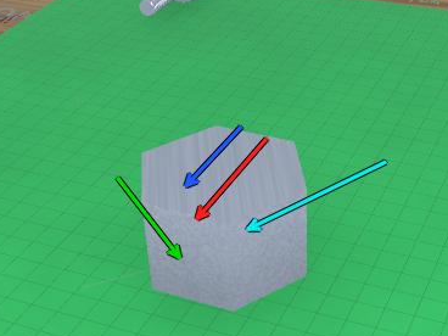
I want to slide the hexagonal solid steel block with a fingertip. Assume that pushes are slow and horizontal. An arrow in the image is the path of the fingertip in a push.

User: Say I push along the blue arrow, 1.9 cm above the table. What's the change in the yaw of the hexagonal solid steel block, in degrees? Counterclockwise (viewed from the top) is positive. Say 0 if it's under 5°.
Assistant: 42
